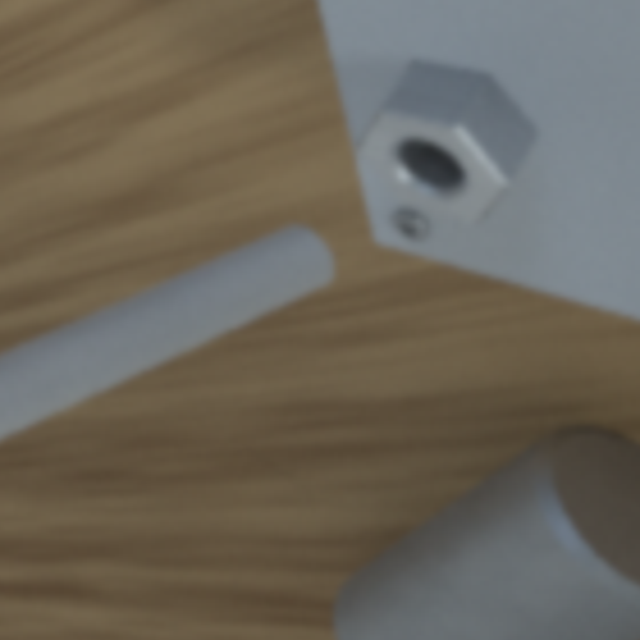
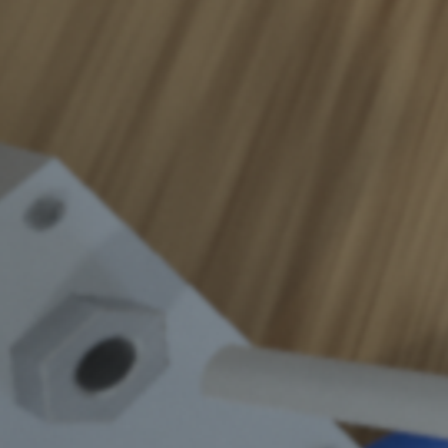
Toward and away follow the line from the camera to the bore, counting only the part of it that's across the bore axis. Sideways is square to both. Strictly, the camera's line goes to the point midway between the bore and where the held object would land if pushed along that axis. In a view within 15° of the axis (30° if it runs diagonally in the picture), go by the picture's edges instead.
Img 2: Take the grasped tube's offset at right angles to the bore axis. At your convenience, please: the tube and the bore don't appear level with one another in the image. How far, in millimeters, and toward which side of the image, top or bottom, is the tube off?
Toward the top, 5 mm

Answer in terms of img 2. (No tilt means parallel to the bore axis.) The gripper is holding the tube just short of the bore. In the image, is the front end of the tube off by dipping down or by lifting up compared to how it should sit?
down

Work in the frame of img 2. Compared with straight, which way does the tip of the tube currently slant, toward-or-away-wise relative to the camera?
Toward the camera

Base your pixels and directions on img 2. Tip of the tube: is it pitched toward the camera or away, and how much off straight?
Toward, 18°

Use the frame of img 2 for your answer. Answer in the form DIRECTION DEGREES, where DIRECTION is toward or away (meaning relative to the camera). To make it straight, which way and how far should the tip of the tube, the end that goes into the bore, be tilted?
away 18

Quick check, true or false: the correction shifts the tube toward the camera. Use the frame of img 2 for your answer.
True
